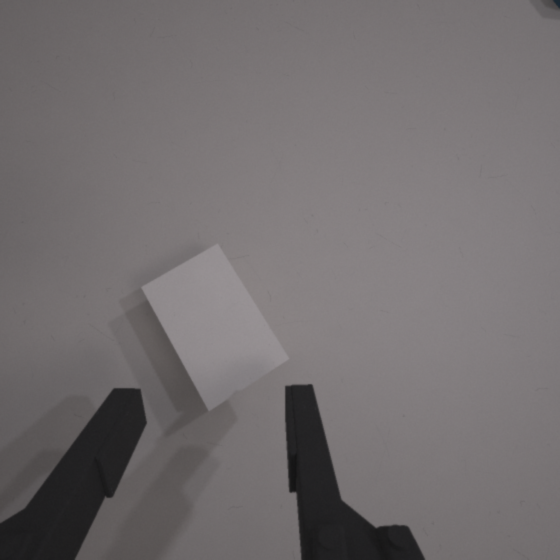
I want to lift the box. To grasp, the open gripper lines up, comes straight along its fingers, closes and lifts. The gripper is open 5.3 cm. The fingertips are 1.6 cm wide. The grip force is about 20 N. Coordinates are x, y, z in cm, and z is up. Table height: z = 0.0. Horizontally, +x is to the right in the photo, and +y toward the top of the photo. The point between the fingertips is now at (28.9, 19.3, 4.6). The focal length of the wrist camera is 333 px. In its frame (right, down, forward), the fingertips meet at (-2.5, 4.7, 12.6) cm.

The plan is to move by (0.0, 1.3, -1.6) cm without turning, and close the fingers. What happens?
The fingers miss it, and close on air.

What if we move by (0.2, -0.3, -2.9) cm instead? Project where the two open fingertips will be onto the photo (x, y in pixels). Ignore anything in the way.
(171, 404) and (286, 402)

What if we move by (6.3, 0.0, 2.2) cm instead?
(320, 413) and (486, 409)

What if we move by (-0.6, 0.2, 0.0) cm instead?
(128, 400) and (269, 397)

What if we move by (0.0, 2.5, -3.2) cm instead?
(174, 343) and (282, 341)

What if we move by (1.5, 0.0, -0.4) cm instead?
(187, 404) and (323, 401)

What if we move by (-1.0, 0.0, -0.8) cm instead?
(125, 403) and (258, 400)
